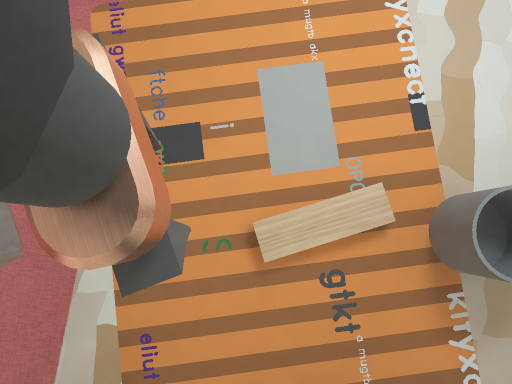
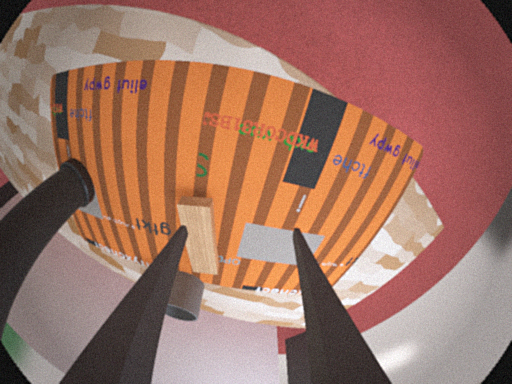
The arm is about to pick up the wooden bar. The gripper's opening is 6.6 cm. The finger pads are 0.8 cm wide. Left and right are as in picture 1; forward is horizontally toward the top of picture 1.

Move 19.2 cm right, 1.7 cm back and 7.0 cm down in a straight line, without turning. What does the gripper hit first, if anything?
Nothing
